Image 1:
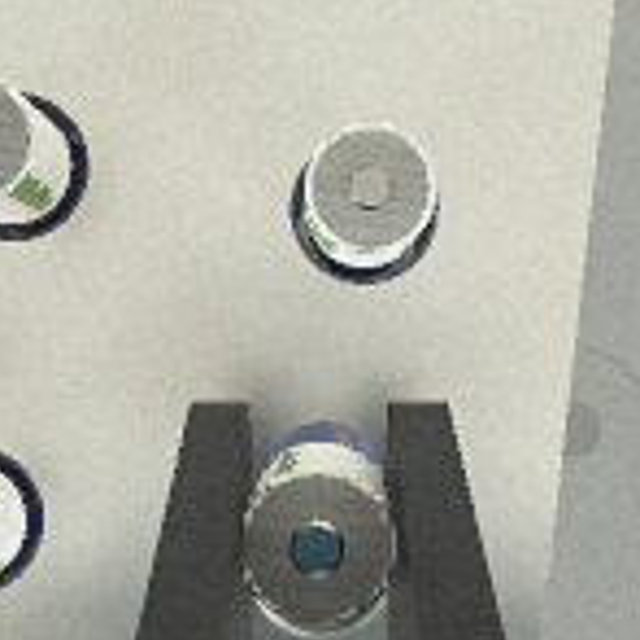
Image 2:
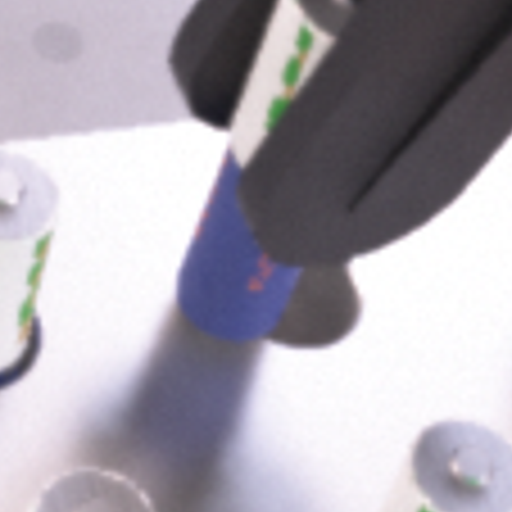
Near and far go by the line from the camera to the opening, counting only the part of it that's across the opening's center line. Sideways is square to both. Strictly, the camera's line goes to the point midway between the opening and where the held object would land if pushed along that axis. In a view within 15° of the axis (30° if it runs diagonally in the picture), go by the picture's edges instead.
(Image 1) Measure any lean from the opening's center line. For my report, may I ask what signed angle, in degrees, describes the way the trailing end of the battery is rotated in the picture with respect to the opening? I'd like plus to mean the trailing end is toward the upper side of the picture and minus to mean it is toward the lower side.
-2°
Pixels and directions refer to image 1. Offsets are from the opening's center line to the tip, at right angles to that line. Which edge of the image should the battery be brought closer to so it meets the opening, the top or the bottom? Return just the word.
bottom
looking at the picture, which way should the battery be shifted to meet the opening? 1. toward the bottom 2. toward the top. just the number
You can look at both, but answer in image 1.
1
